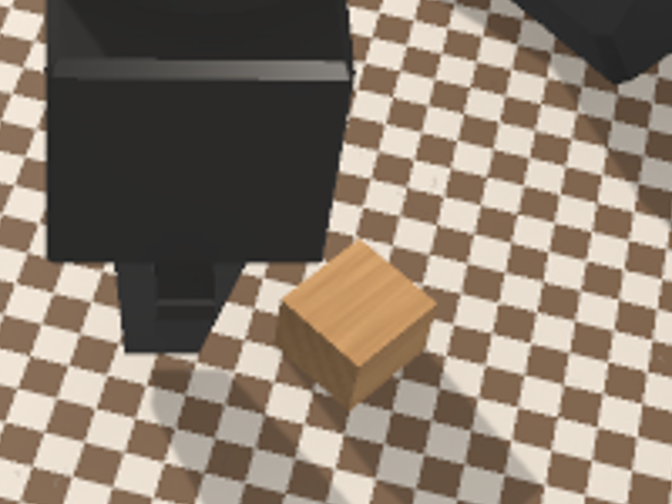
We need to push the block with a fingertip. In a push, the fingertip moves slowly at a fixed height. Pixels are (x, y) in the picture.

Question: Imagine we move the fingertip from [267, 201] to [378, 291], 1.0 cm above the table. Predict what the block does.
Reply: It slides, and turns clockwise by about 45° (seen from above).
